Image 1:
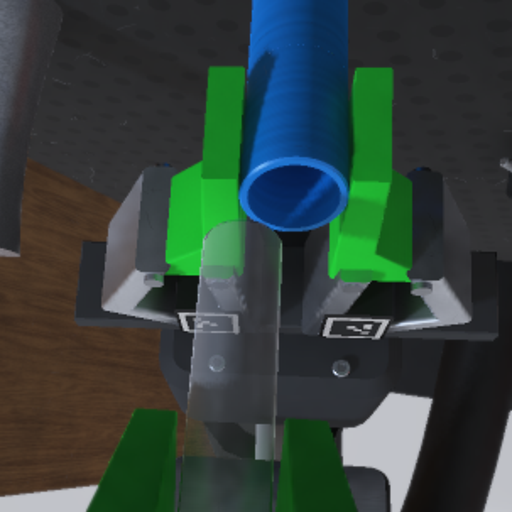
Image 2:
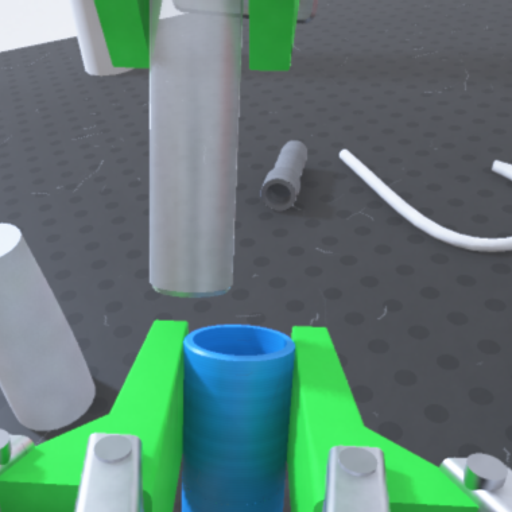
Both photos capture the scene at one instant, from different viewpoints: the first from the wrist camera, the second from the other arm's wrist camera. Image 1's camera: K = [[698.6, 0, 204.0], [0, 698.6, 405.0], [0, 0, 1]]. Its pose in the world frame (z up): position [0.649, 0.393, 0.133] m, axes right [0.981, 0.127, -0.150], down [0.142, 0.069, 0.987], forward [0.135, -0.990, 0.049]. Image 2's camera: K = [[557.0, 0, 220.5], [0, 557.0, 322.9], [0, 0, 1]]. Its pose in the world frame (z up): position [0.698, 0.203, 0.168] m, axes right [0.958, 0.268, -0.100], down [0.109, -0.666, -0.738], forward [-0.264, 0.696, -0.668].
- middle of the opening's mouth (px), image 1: (293, 198)
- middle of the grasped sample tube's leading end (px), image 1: (242, 242)
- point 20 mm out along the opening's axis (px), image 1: (290, 294)
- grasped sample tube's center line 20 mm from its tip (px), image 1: (236, 342)
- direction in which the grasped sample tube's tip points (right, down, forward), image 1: [0.08, -0.91, 0.40]
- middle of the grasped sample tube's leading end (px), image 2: (191, 288)
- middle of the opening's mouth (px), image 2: (239, 339)
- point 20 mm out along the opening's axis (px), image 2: (244, 224)
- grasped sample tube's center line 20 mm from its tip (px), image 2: (193, 165)
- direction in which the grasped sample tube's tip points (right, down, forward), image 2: [-0.03, 0.96, 0.28]
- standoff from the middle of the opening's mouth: 9.0 mm
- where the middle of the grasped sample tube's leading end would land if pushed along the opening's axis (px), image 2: (190, 339)
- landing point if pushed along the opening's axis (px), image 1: (245, 201)

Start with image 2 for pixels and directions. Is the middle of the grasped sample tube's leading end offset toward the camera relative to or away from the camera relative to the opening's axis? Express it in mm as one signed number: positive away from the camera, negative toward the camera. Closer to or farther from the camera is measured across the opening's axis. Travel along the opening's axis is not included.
-0.5

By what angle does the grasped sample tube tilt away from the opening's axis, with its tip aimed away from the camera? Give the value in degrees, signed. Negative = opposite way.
0.0

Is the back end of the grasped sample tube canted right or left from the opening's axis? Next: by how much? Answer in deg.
0.0°

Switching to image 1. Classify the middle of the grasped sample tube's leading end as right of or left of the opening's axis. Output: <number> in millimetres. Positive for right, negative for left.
-8.5

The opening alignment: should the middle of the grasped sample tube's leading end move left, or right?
right
